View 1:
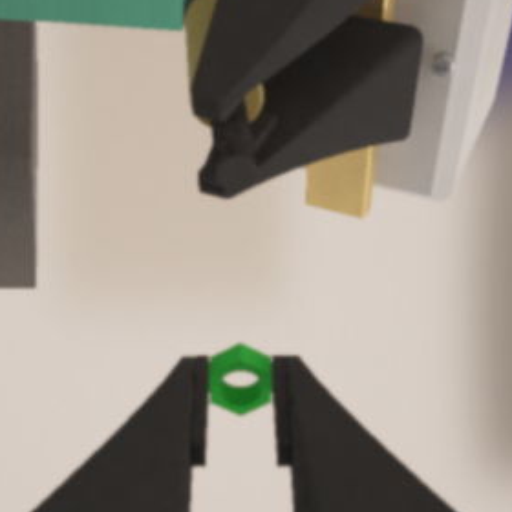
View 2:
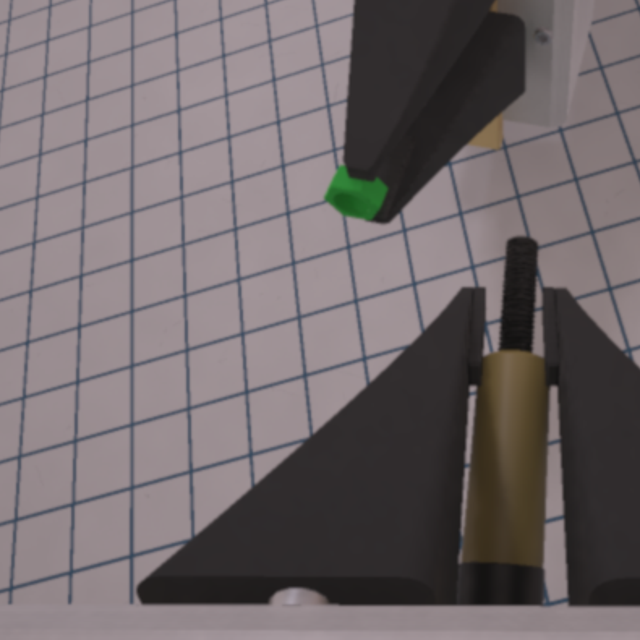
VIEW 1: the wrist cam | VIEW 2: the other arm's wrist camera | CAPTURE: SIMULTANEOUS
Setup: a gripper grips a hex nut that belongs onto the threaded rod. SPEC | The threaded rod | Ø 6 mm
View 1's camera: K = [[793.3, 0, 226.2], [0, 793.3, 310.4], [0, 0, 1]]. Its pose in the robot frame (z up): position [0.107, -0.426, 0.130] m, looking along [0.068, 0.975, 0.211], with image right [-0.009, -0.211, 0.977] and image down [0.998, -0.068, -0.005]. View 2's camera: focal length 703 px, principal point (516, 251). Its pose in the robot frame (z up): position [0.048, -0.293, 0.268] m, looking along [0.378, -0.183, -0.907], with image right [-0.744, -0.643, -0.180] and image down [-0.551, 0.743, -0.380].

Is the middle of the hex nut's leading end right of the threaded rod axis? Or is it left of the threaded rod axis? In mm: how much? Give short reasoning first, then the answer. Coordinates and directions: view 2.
Leading end at (350, 204), threaded rod at (522, 243)
Gap along the axis ≈ 6.7 mm
Pushed straight on, it lands at (344, 236)
Its miss has a component of 177.4 px left
Scale that way ≈ 5.62 px/mm
Offset = 177.4 / 5.62 = 31.6 mm
Answer: left, 31.6 mm

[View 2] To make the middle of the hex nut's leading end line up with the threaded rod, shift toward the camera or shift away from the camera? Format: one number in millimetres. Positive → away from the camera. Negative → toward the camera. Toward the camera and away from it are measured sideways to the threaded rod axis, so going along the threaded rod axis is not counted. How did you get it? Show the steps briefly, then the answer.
View 2: leading end at (350, 204), threaded rod at (522, 243)
View 1: leading end at (240, 369), threaded rod at (236, 175)
Let g be the gap along the axis, d the offset away from view 2's camera, and s the offset to the right in view 2
s ≈ -31.6 mm
In view 2 it looks 5.1 mm out along the axis: 0.88 g - 0.47 d - 0.07 s = 5.1
In view 1 it looks -3.4 mm across the axis (right is positive): -1.0 d - 0.08 s = -3.4
Solving: g = 6.4 mm, d = 5.9 mm
Answer: -5.9

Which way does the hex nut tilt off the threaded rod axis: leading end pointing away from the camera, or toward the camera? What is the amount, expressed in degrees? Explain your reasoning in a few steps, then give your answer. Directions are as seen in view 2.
Leading end at (350, 204)
10 mm back along its center line: (368, 163)
If it were straight, that would be at (359, 160)
The difference has a component of 1.1 px away from the camera
At about 2.94 px/mm, that's 1.1 / 2.94 = 0.4 mm
Its rear end leans asin(0.4 / 10) = 2° that way, so its leading end points toward the camera
Answer: toward, 2°

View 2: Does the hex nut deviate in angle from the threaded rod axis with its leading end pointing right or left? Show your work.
Leading end at (350, 204)
10 mm back along its center line: (368, 163)
If it were straight, that would be at (359, 160)
The difference has a component of 9.4 px right
At about 5.32 px/mm, that's 9.4 / 5.32 = 1.8 mm
Its rear end leans asin(1.8 / 10) = 10° that way, so its leading end points left
Answer: left
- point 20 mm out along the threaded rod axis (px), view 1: (248, 265)
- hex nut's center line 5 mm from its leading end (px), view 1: (240, 388)
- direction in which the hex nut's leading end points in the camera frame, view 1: [0.01, -0.54, 0.84]
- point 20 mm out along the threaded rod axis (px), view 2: (528, 151)
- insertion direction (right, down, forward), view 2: [-0.06, 0.88, -0.47]
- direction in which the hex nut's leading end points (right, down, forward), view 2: [-0.23, 0.83, -0.51]
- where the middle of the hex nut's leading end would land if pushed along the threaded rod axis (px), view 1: (237, 340)
